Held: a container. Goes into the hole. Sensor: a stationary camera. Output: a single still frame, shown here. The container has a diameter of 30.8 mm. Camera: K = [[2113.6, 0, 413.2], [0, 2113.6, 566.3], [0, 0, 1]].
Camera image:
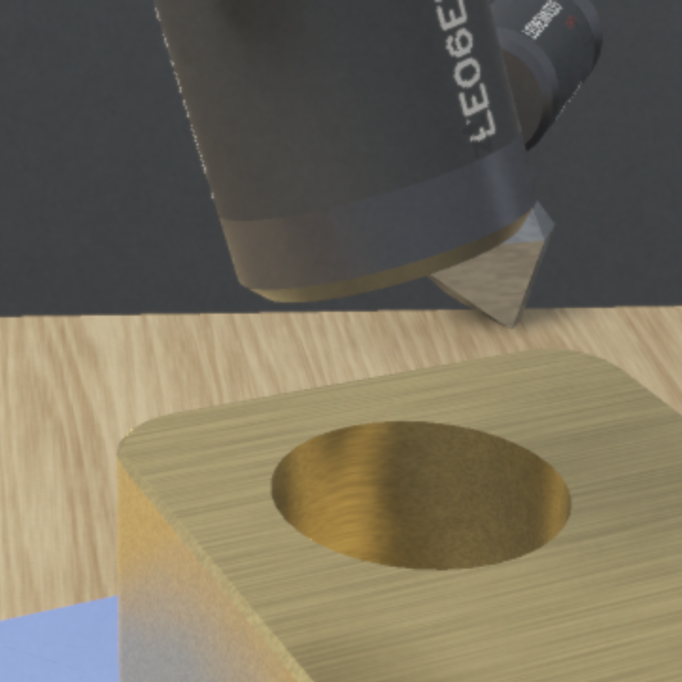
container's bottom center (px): x=392, y=256
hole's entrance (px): x=421, y=491
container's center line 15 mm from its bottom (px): x=352, y=109
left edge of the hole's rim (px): x=271, y=480
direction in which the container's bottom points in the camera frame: [0.26, 0.91, 0.33]
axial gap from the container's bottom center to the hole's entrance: 31 mm
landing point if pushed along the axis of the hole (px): x=375, y=521
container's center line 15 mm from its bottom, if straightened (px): x=401, y=111
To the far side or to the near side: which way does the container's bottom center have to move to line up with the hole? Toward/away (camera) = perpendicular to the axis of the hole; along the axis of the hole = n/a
far side
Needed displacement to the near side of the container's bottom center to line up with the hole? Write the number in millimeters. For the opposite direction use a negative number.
-7
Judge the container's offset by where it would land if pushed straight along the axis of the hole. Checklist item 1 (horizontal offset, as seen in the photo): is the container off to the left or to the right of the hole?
Left
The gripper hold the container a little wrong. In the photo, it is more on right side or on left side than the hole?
Left side
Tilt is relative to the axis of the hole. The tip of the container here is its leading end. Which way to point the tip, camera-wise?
Away from the camera.
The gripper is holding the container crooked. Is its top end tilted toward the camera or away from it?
away
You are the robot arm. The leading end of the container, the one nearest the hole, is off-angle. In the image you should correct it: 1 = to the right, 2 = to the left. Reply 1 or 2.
2
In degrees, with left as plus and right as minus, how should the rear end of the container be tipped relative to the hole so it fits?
-19°
